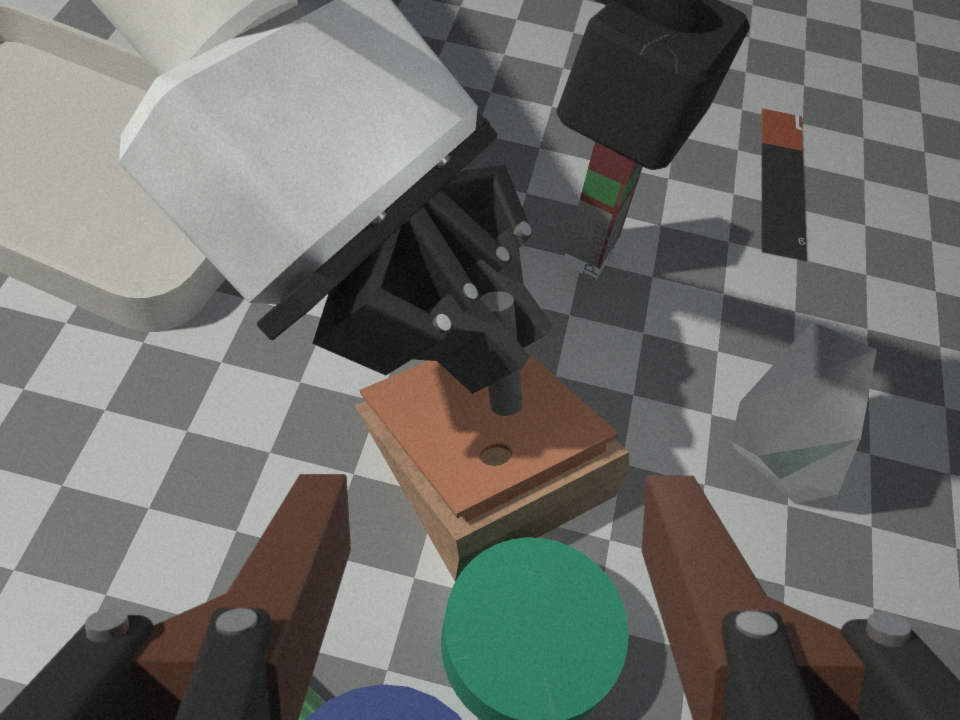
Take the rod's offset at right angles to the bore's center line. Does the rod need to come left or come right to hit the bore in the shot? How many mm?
Left, 5.1 mm
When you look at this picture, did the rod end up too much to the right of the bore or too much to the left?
right
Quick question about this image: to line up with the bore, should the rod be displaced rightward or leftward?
It should be displaced leftward.
